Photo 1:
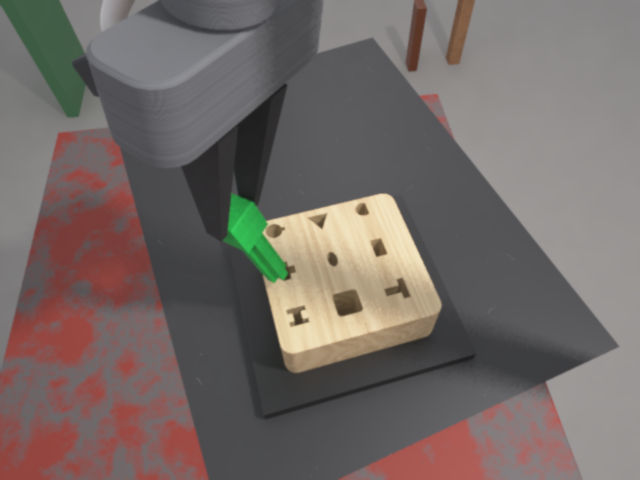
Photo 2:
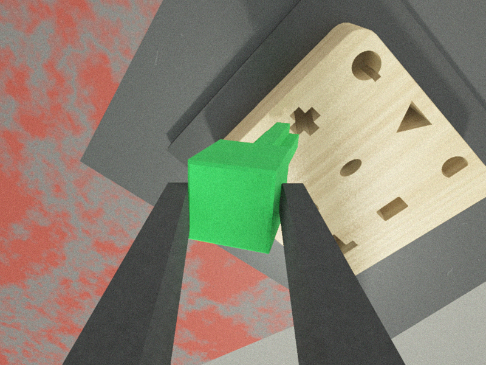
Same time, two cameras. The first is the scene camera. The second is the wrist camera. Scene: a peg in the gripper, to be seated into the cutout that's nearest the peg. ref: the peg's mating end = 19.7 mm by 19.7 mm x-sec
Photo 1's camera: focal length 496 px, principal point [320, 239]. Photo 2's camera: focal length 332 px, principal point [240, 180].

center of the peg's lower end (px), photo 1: [277, 273]
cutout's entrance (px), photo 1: [285, 271]
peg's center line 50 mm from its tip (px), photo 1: [257, 247]
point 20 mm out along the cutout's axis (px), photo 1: [283, 260]
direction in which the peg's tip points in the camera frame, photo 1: [0.26, 0.47, 0.84]
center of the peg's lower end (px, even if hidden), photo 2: [282, 138]
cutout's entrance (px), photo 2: [304, 121]
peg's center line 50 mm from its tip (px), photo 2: [265, 160]
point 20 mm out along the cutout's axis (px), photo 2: [307, 132]
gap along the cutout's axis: 21.8 mm
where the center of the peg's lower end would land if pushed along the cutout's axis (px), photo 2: [281, 126]
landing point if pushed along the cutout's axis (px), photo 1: [279, 284]
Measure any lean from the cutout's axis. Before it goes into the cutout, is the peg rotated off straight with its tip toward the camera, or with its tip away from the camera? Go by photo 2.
It's rotated with its tip away from the camera.
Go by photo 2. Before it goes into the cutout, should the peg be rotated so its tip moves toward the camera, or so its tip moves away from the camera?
It should be rotated so its tip moves toward the camera.
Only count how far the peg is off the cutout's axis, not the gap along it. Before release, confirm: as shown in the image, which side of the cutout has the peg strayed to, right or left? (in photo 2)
Left
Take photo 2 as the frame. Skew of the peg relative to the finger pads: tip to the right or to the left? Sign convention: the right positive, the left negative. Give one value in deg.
16
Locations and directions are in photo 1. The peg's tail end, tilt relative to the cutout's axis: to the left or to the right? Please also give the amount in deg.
left, 14 degrees
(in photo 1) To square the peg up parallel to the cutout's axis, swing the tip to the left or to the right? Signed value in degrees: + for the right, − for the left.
-14
